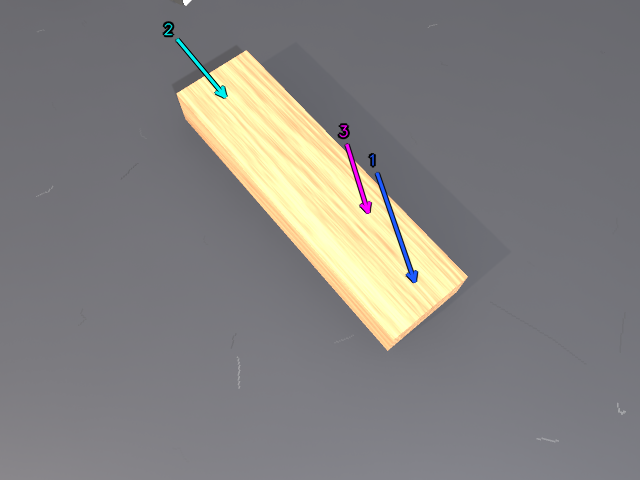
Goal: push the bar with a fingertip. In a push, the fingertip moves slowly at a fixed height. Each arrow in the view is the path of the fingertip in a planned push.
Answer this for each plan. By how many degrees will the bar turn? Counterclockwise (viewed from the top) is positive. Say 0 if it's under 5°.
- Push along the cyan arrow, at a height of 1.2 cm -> 0
